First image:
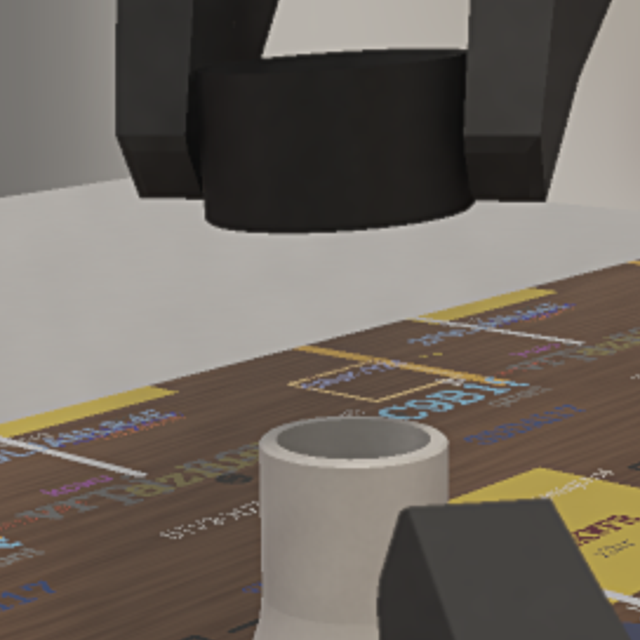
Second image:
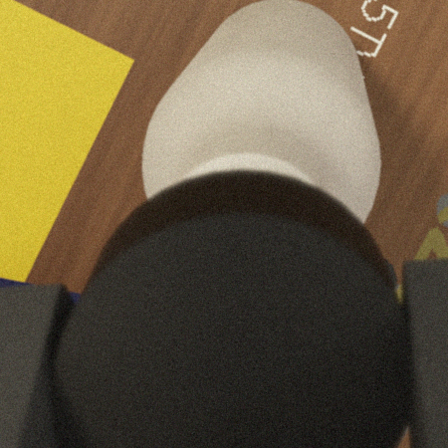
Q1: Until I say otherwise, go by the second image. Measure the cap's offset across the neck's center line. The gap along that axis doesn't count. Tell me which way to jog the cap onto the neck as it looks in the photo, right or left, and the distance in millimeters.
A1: Left, 1.0 millimeters
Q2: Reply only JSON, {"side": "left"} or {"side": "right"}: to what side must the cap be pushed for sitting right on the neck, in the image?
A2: {"side": "left"}
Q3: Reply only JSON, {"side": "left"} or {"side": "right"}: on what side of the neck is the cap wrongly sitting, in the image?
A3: {"side": "right"}
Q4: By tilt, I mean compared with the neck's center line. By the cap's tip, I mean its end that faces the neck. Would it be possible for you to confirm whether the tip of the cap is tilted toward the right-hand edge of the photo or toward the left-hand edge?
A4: It is tilted toward the left-hand edge.
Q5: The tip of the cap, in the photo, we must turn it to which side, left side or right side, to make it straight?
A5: right
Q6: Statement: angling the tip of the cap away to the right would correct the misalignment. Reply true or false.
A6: true
